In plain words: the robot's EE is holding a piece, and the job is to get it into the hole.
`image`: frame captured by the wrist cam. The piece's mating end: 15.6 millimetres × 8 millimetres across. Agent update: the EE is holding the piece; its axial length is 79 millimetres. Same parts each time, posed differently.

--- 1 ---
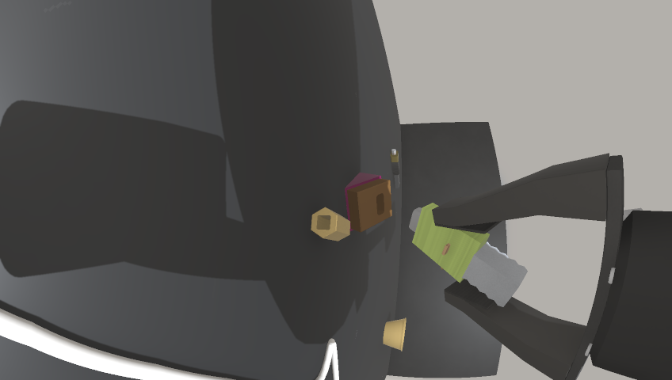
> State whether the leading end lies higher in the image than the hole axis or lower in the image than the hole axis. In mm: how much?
3.2 mm lower
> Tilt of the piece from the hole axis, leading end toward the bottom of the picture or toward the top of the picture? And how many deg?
17 degrees up
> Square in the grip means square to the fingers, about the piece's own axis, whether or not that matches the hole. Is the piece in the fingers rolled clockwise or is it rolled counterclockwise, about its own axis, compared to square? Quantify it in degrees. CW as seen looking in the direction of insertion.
3 degrees clockwise
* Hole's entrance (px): (380, 204)

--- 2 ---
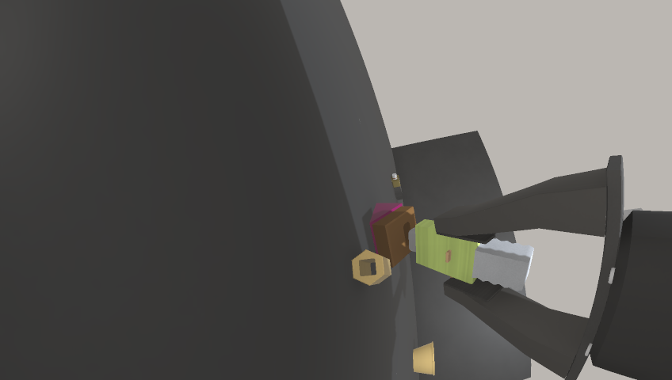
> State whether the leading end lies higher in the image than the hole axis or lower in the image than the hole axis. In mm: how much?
3.3 mm lower
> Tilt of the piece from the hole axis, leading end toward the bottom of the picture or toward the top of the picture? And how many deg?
9 degrees up
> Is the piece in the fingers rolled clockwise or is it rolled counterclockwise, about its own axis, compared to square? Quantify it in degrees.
1 degree clockwise
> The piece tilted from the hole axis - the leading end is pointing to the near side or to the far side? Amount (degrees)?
2 degrees to the far side
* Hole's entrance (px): (407, 233)

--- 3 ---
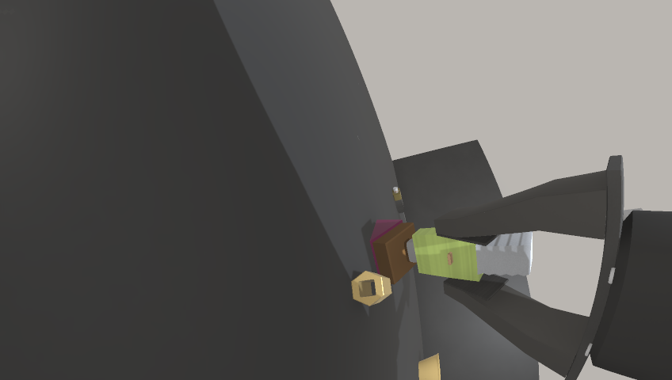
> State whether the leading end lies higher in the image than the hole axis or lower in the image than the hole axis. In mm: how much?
0.0 mm
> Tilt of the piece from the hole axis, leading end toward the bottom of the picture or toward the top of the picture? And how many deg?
0 degrees
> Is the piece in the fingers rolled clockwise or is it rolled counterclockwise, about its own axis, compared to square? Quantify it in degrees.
0 degrees
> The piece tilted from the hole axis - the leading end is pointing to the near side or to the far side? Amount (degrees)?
0 degrees
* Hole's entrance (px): (408, 250)

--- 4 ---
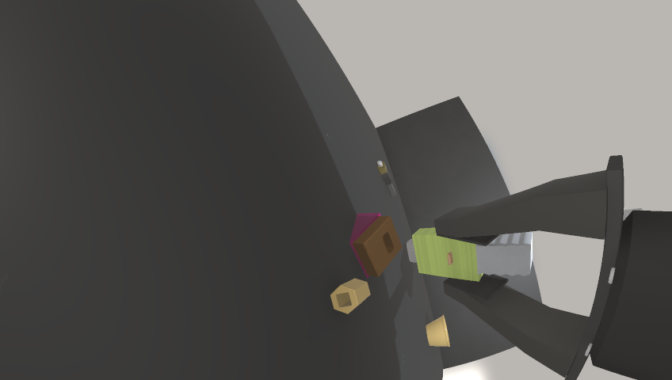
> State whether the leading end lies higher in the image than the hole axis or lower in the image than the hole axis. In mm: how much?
4.3 mm lower
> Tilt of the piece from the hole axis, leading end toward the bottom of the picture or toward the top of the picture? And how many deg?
0 degrees
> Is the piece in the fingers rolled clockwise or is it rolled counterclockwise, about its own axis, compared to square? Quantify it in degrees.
0 degrees
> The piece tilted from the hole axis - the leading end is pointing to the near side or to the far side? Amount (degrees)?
0 degrees
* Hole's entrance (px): (388, 243)

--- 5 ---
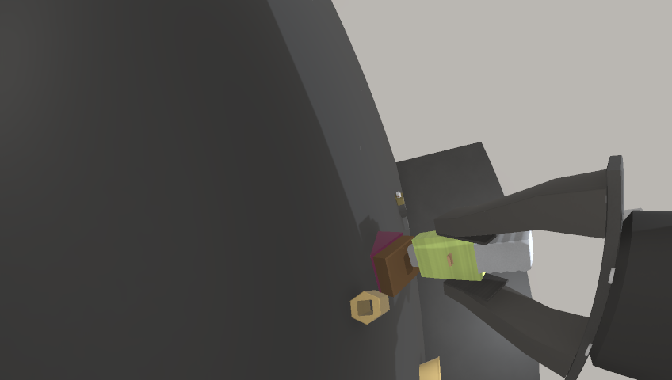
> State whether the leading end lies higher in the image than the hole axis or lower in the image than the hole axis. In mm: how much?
5.9 mm higher
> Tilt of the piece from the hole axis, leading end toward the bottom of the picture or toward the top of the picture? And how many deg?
5 degrees down
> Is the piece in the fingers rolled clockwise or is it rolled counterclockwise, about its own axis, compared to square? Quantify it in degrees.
0 degrees
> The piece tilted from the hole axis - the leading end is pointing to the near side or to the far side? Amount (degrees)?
3 degrees to the far side
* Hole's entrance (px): (408, 263)

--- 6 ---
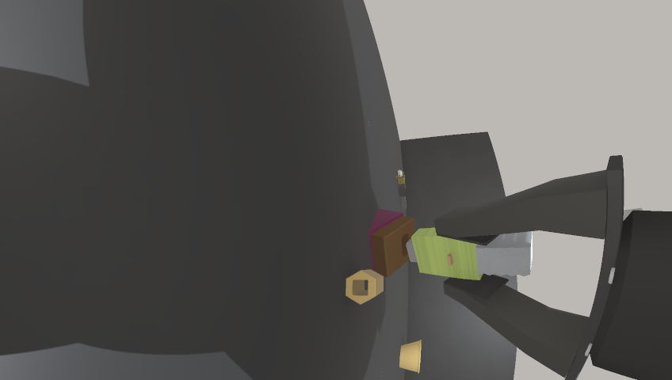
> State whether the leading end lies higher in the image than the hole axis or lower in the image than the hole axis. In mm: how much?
2.6 mm lower
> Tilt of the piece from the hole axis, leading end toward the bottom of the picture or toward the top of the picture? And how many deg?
9 degrees down
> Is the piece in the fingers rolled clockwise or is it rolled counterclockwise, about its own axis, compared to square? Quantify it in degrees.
5 degrees counterclockwise
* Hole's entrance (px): (405, 245)

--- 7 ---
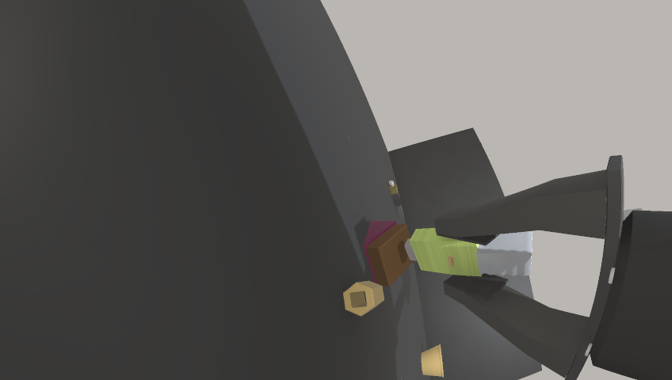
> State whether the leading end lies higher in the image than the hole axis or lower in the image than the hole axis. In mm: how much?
2.2 mm higher
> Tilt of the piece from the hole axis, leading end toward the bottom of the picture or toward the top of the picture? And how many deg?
0 degrees
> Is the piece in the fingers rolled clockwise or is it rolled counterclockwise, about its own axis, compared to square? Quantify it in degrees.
18 degrees counterclockwise
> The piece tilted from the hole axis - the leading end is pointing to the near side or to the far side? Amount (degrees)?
3 degrees to the near side
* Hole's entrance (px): (402, 252)

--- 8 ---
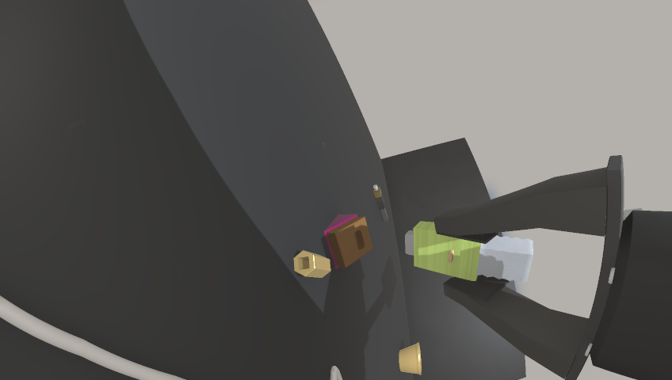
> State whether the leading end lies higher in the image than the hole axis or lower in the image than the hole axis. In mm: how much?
0.1 mm higher
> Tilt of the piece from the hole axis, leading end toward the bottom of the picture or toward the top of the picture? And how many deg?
7 degrees up
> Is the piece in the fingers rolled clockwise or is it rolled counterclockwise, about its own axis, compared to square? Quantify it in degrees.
1 degree counterclockwise
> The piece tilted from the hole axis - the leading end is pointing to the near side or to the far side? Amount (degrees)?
9 degrees to the near side
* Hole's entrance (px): (359, 239)
